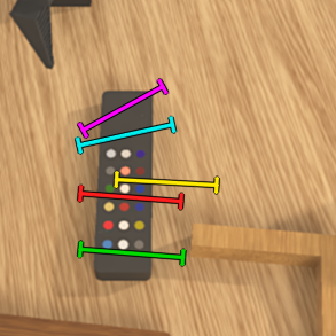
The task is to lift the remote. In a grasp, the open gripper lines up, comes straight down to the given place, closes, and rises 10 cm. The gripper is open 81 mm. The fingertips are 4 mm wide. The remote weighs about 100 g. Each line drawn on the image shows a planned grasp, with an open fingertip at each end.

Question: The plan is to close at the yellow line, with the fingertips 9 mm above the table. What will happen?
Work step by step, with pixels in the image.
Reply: Open fingertips: [116, 179] and [216, 185]
Way in: a finger hits the remote at [114, 172].
Answer: A finger hits the remote on the way in.
